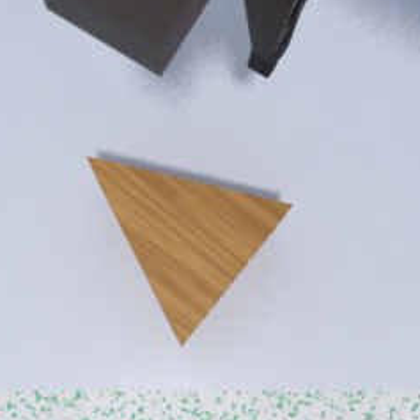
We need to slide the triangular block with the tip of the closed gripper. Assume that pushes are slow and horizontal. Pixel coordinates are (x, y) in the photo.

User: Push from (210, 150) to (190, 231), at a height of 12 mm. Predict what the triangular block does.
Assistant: It slides along with almost no turn.
